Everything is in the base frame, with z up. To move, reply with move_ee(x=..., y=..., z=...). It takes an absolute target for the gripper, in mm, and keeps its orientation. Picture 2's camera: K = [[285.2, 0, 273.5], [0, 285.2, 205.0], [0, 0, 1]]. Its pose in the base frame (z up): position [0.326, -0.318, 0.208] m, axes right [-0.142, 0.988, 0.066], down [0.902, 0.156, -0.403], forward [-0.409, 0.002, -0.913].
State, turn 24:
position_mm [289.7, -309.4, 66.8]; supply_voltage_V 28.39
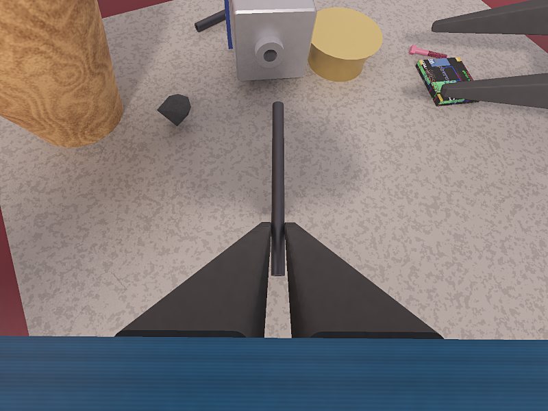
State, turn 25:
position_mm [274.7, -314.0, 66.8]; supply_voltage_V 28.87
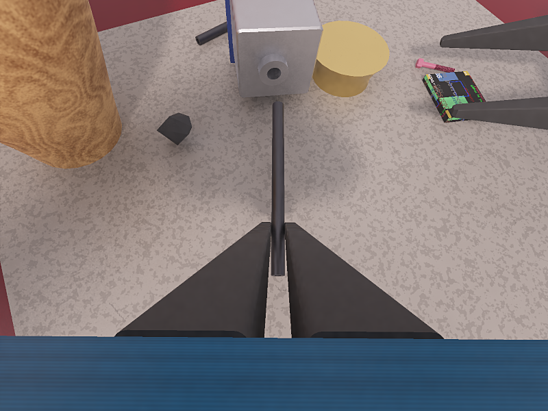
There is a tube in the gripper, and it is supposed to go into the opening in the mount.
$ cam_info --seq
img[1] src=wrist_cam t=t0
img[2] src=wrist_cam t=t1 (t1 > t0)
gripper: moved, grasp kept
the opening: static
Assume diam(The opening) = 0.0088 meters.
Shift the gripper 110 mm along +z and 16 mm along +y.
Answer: move_ee(x=274.7, y=-298.0, z=176.8)
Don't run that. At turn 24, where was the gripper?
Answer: [289.7, -309.4, 66.8]
